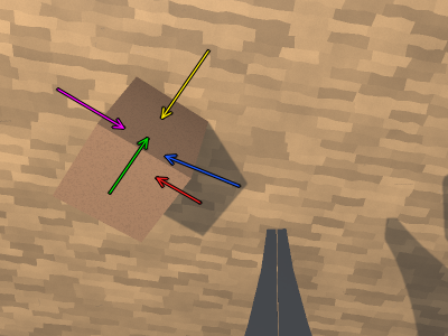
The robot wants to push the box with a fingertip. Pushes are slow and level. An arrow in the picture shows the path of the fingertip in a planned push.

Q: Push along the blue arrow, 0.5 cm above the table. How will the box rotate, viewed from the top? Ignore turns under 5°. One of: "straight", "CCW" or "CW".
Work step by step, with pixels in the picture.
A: The push goes from [239, 186] to [165, 156].
In the picture, it goes mostly left.
The center of mass is at [138, 154]. Projected to the push's height, it's at [151, 132].
The push's line passes below the center of mass.
Pushing left, below the center of mass, turns it clockwise.
Answer: CW
